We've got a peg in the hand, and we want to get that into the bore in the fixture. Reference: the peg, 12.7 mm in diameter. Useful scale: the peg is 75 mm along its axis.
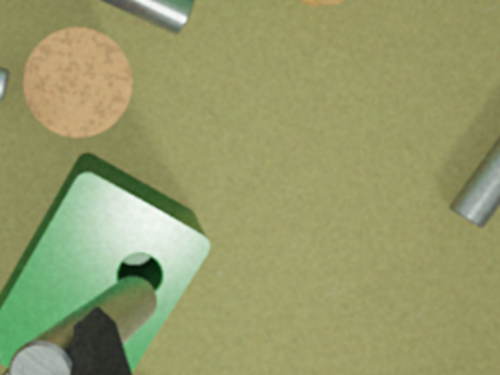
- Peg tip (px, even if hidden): (133, 300)
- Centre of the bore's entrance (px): (139, 275)
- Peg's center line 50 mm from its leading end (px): (79, 344)
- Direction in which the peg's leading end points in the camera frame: [0.27, -0.12, 0.95]
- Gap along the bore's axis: 32 mm
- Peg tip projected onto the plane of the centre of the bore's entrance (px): (128, 264)
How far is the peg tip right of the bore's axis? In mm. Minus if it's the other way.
-3
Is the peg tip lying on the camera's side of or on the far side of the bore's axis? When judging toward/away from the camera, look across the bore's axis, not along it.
Camera's side
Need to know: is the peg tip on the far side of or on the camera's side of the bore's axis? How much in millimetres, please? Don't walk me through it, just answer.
Camera's side, 4 mm
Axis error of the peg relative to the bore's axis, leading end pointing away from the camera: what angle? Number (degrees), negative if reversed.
+10.7
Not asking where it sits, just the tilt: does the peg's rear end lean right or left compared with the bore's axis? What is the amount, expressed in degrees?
Left, 14.3°
